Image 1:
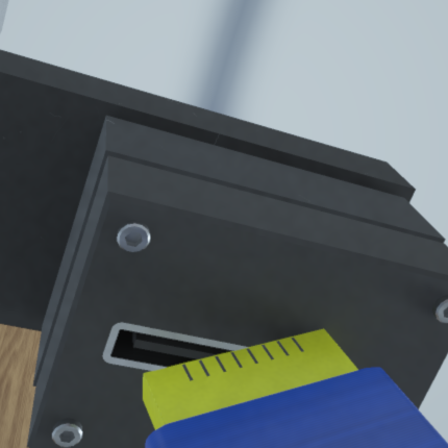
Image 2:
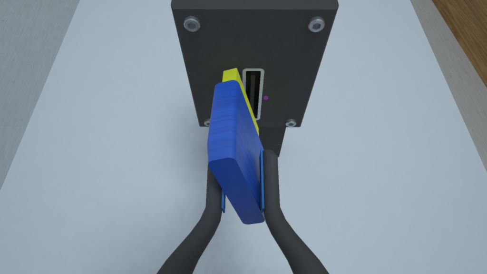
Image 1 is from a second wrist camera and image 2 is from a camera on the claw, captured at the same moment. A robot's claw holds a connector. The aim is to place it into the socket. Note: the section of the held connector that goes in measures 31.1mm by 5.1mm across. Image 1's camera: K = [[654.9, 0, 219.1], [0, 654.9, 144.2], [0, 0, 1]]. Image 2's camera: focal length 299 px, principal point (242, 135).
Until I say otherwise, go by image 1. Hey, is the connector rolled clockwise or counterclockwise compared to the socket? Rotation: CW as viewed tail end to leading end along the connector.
Counterclockwise

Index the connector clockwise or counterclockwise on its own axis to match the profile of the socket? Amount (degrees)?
17° clockwise

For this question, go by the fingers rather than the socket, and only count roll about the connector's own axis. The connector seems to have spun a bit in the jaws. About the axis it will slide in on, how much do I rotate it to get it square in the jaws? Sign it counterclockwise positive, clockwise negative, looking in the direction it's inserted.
-17°

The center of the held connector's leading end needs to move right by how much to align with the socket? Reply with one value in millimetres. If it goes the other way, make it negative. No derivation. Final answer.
-4.6

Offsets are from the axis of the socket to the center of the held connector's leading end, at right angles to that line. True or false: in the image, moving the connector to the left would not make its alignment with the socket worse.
True

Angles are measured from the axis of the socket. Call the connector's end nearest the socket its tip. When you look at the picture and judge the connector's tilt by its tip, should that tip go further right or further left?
The tip should go further right.

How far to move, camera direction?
1.9 mm away from the camera.

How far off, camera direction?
1.9 mm too close to the camera.

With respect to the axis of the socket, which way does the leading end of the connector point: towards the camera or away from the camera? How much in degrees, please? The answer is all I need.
7° towards

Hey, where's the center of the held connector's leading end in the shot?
(237, 361)

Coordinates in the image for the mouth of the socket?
(207, 360)

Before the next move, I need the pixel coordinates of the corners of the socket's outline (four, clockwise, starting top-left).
(119, 328), (299, 363), (288, 389), (109, 356)

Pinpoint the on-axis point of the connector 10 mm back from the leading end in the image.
(265, 407)

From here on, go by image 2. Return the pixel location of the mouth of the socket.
(252, 97)

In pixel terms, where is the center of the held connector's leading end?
(242, 101)

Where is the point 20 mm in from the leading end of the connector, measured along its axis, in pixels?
(241, 138)

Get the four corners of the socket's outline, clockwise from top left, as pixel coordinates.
(245, 70), (261, 70), (257, 118), (245, 118)

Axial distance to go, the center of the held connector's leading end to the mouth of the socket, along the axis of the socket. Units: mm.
4.5 mm

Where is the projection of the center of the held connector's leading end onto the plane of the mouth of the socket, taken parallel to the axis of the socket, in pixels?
(242, 92)

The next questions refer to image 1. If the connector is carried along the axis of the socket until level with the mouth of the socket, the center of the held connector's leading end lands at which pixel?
(232, 343)
